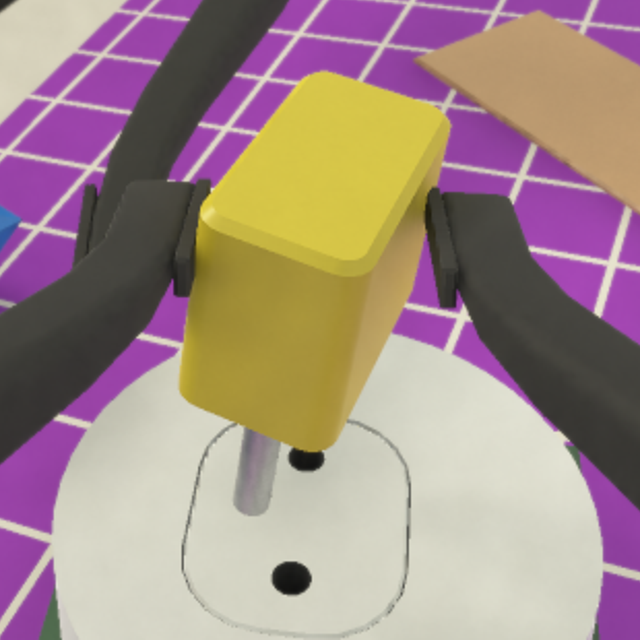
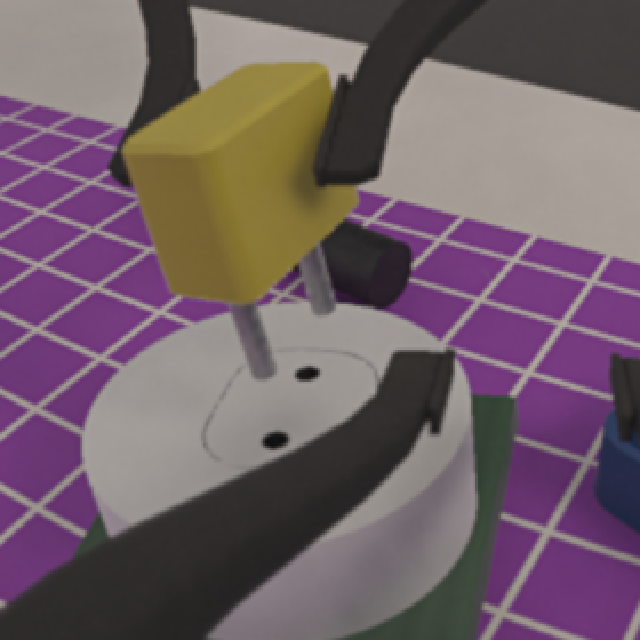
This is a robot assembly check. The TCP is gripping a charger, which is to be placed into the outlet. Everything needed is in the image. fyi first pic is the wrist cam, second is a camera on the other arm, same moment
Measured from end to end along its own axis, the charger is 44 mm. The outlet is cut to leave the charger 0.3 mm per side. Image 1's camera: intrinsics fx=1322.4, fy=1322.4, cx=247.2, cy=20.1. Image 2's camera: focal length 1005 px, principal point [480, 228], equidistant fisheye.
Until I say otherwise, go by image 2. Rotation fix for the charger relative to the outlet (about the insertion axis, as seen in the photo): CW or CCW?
CCW

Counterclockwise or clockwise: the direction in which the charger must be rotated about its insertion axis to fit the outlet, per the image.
counterclockwise

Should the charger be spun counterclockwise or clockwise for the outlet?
Counterclockwise

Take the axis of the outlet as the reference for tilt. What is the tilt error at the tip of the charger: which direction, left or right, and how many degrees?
Right, 6°

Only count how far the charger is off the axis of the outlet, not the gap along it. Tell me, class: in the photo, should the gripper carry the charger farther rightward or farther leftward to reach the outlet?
It should carry it farther leftward.

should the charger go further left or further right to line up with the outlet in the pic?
further left

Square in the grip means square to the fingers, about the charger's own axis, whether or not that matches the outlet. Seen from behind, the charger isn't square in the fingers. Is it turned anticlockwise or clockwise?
clockwise

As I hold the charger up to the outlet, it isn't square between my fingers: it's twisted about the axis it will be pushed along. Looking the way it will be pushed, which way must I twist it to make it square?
Counterclockwise

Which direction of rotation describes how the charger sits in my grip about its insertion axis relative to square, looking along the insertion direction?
Clockwise

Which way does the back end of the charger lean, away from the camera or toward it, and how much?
Away from the camera, 2 degrees.
